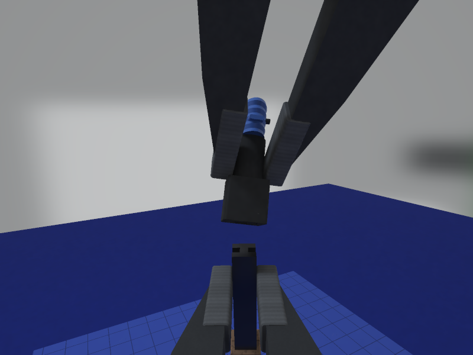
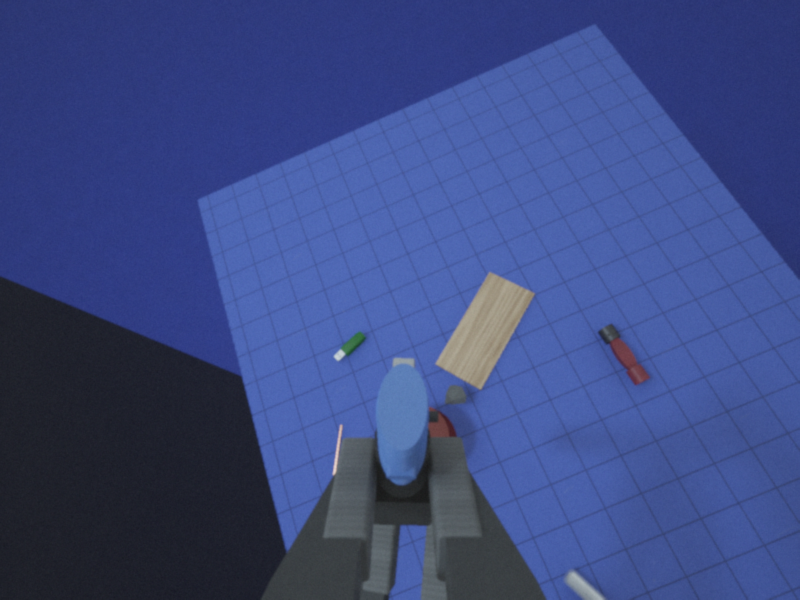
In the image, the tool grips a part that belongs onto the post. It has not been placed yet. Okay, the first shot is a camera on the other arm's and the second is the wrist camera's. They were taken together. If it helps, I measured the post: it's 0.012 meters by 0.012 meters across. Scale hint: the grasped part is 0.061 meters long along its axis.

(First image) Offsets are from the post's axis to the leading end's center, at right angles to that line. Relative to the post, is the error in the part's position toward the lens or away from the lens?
Away from the lens
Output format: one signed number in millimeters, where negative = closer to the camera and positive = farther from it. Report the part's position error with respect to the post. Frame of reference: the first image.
1.5
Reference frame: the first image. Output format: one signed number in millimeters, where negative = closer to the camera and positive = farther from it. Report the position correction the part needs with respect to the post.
-1.5
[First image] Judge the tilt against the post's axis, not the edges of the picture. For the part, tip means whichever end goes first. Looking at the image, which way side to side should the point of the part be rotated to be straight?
Right
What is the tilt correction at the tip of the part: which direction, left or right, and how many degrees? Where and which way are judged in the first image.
Right, 7°
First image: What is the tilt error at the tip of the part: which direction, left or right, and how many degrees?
Left, 7°
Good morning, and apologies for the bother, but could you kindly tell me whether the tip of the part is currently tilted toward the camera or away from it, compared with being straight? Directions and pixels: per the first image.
Toward
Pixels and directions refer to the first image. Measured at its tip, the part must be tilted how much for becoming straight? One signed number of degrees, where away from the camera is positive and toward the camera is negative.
+31°
